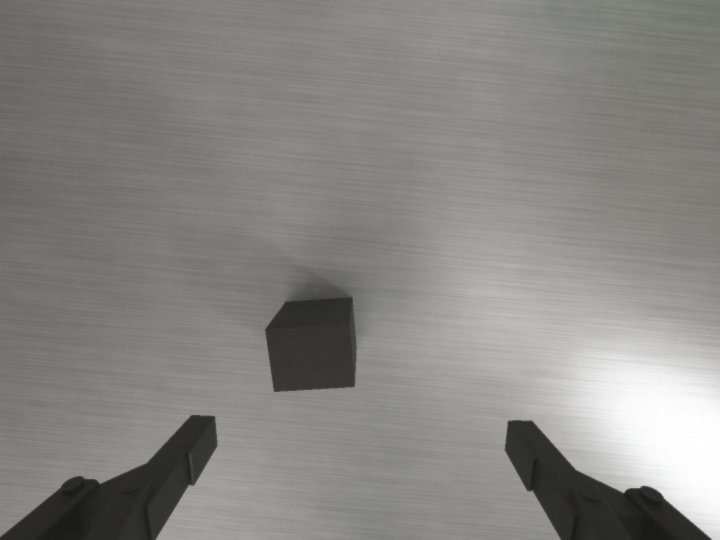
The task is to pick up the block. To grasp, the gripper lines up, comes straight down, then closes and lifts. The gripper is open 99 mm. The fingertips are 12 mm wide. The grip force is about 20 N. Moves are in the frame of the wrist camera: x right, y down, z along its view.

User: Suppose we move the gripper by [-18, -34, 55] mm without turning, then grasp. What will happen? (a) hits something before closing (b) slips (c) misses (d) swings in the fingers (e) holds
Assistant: e

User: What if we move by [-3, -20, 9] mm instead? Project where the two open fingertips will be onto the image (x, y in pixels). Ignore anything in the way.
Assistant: [219, 365] and [487, 369]
